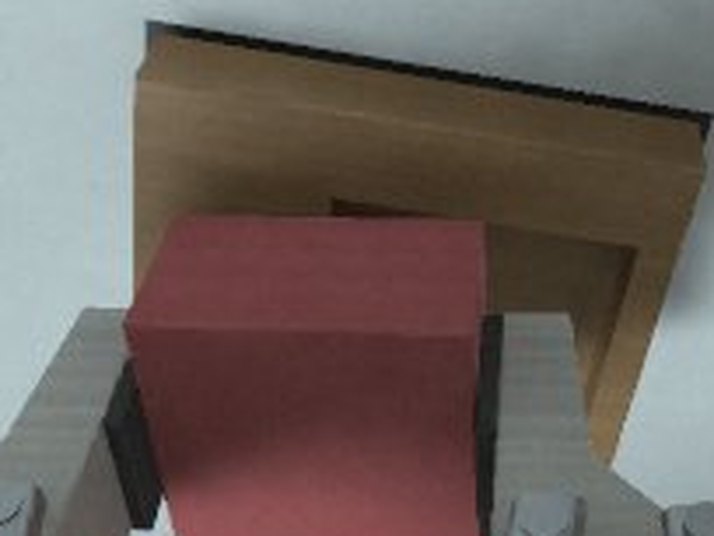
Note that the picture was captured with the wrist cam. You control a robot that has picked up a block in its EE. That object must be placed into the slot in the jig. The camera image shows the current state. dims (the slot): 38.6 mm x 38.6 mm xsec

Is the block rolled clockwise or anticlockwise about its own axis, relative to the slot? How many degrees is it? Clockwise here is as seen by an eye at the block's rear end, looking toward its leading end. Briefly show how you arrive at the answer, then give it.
Across its leading end, its midline runs from (198, 330) to (488, 338)
Matched to the slot, that would run from (197, 309) to (486, 359)
So it's rolled about 11° anticlockwise
Final answer: Anticlockwise, 11°
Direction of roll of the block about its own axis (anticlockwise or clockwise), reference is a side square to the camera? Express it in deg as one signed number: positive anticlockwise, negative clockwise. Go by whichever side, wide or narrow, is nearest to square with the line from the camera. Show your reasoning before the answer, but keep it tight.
Across its leading end, its midline runs from (198, 330) to (488, 338)
Square to the camera, that would run from (197, 301) to (484, 367)
So it's rolled about 15° anticlockwise
Final answer: 15
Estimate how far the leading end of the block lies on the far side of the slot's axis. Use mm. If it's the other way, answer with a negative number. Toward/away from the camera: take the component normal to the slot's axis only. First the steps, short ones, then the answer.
Leading end at (342, 334), slot at (460, 338)
Gap along the axis ≈ 4.9 mm
Pushed straight in, it lands at (347, 308)
Its miss has a component of 13.9 px nearer to the camera
Scale that way ≈ 5.79 px/mm
Offset = 13.9 / 5.79 = 2.4 mm
Final answer: -2.4
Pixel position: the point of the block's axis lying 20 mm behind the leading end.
(312, 455)
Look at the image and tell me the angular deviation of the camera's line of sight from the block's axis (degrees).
43°
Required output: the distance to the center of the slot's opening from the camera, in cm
16.0 cm
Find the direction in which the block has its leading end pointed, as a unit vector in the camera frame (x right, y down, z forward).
[0.07, -0.54, 0.84]
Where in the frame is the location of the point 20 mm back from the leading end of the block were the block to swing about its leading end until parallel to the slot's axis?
(316, 455)
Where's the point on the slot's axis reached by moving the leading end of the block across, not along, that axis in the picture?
(458, 365)
